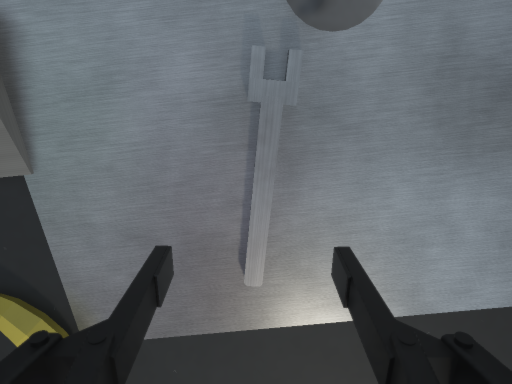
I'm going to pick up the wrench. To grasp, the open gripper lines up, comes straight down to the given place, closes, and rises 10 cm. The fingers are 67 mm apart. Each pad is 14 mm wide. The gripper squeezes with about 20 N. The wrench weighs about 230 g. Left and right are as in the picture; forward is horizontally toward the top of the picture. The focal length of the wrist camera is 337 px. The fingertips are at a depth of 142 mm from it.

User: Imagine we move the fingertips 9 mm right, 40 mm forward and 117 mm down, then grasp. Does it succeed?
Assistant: Yes
